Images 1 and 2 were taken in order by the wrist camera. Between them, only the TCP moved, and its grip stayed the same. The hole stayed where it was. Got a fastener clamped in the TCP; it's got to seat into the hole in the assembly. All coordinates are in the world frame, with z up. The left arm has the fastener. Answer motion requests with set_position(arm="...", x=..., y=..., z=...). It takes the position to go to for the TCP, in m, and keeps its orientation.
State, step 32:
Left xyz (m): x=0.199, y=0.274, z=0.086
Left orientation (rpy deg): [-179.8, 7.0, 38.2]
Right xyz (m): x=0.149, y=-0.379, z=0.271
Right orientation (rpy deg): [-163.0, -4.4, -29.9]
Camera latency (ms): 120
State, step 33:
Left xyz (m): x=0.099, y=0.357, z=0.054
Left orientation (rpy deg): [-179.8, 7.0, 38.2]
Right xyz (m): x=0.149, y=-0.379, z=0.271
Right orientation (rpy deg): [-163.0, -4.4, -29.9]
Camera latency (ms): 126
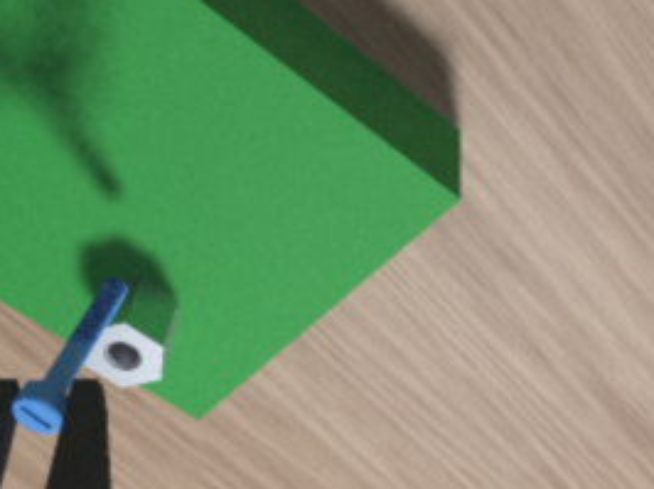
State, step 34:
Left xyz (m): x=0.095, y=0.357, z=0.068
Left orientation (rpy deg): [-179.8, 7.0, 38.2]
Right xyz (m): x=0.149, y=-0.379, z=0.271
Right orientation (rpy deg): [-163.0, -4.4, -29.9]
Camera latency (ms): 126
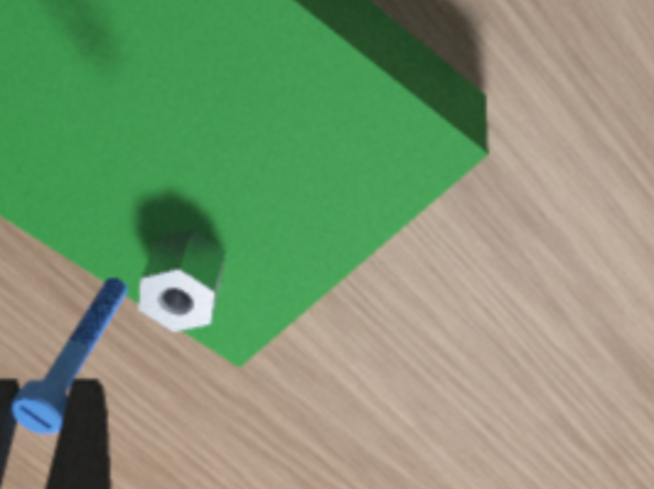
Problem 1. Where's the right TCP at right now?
x=0.149, y=-0.379, z=0.271
